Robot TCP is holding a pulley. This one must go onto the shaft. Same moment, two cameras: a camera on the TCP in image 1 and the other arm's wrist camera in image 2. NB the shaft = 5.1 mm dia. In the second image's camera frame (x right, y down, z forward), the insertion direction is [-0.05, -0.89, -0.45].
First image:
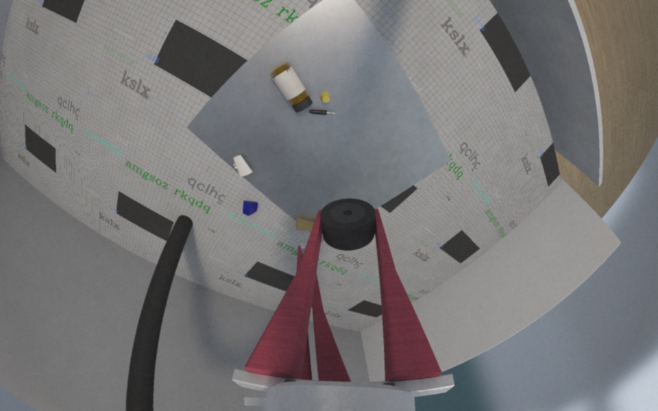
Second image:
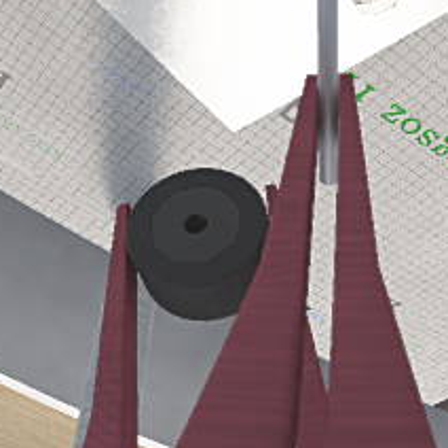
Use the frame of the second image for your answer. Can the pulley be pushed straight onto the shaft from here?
Not yet. Swing the pulley's rear end 5° left and 17° to the near side, pivoting on its leading end. Shift the pulley 34.6 mm right and 2.6 mm to the near side. Then push it straight on.
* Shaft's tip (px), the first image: (303,244)
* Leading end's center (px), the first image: (348,233)
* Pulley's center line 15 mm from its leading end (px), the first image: (347,217)
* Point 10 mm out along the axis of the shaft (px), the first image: (302,237)
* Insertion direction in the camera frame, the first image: [0.02, 0.66, 0.75]
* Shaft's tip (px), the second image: (328,182)
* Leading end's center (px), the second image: (195,223)
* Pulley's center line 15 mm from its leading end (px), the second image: (205,253)
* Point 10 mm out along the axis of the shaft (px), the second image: (328,213)
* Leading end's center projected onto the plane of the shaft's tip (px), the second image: (190,184)
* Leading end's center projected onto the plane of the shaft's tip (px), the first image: (348,243)
